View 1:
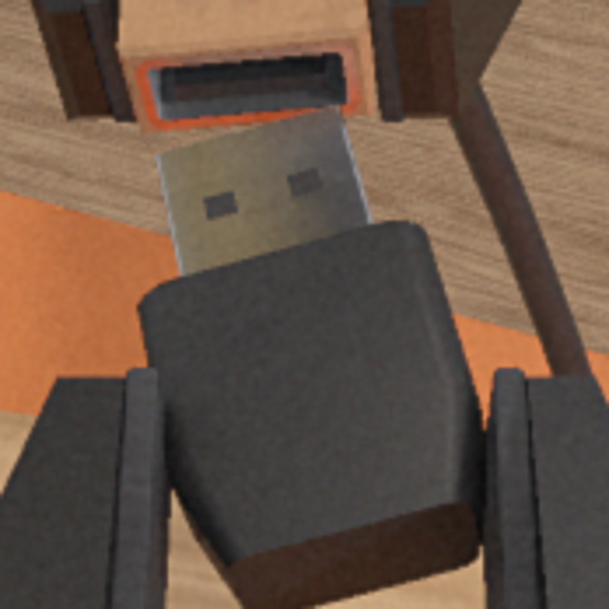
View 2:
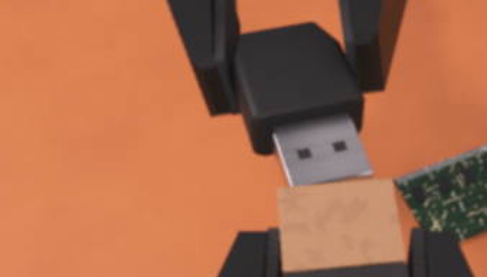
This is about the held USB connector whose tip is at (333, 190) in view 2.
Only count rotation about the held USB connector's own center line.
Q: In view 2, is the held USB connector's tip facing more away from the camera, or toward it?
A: Toward
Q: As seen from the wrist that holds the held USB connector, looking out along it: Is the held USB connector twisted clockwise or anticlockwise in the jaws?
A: Anticlockwise
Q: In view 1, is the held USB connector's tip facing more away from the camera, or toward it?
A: Away
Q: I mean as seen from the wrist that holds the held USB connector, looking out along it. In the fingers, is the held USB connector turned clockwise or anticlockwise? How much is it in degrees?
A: 10° anticlockwise
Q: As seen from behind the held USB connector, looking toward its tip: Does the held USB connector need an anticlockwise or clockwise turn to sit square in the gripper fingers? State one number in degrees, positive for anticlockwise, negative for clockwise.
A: -10
